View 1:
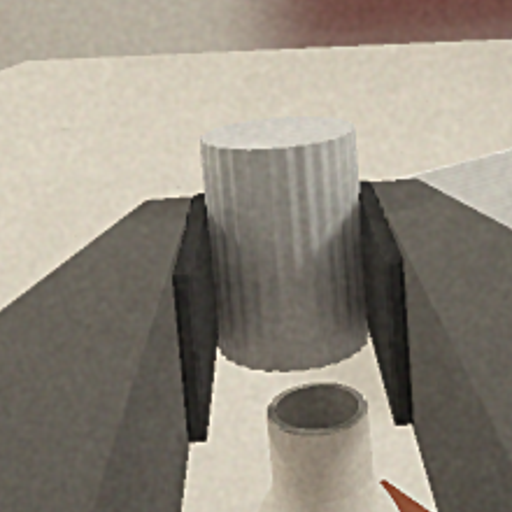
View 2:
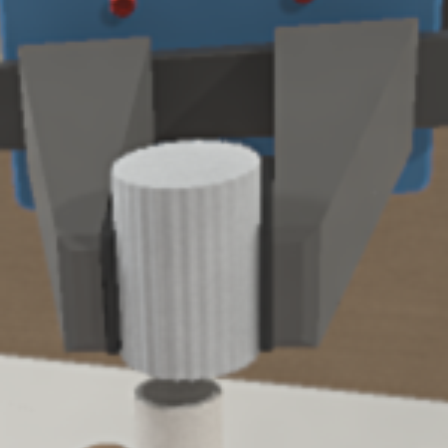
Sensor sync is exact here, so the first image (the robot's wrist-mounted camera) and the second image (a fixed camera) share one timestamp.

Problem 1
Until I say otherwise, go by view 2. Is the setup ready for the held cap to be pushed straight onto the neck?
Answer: Not yet. Swing the held cap's top 2 degrees away from the camera, pivoting on its lower end. Move the held cap 2.0 mm left and 3.5 mm away from the camera. Then guide it straight on.
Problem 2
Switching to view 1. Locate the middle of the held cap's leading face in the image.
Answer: [293, 338]
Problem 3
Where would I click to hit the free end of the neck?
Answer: [316, 406]
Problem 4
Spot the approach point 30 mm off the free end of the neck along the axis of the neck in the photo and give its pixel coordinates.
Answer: [297, 181]
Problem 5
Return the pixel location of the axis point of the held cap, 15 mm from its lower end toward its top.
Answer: [284, 227]
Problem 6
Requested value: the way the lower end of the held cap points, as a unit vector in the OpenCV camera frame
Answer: [0.08, 0.99, 0.13]
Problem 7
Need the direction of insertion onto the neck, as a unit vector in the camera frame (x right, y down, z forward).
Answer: [0.09, 0.98, 0.17]
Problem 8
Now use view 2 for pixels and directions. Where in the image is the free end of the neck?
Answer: [177, 390]
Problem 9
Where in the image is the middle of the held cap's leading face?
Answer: [190, 350]
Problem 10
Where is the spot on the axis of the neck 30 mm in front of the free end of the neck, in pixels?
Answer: [173, 194]
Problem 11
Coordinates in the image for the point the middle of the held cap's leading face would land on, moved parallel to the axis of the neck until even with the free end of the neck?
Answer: [191, 399]
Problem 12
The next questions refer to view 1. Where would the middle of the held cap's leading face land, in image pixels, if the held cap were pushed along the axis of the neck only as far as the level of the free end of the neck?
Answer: [298, 394]
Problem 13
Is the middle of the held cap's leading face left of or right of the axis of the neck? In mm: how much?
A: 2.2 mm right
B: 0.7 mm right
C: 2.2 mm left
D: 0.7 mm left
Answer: C
